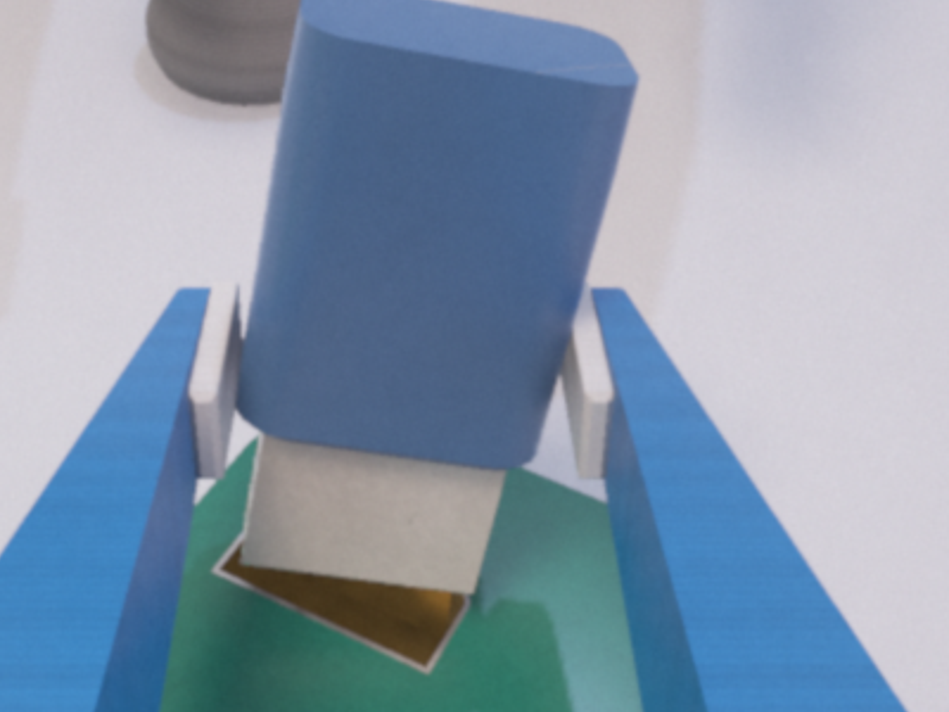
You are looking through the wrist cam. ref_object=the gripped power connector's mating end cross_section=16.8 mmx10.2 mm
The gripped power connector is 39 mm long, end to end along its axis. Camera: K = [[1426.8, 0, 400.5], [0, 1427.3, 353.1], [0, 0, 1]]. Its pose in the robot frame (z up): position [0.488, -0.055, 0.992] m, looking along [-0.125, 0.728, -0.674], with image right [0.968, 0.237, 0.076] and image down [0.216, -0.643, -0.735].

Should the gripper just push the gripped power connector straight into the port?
No. Tilt the gripped power connector's back end 6° left and 14° toward the camera, pivoting on its lower end. Turn it 27° clockwise, as seen from its back end. Then slide it straight in.

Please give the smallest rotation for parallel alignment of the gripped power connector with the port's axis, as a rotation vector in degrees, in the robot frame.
[15, -3, 0]

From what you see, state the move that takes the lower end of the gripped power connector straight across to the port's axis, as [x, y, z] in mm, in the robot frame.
[0.1, -0.2, 0.0]

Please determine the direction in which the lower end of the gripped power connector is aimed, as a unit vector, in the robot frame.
[-0.06, -0.26, -0.96]

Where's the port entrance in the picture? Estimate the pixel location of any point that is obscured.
(355, 567)

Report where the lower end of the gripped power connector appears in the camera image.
(356, 538)

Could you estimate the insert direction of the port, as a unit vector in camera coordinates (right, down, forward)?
[-0.08, 0.73, 0.67]

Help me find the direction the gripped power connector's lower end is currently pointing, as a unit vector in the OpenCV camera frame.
[-0.19, 0.86, 0.46]

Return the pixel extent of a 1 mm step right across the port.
13.2

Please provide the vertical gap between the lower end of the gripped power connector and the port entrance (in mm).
3.1 mm

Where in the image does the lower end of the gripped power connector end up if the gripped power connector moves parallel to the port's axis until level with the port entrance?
(354, 565)
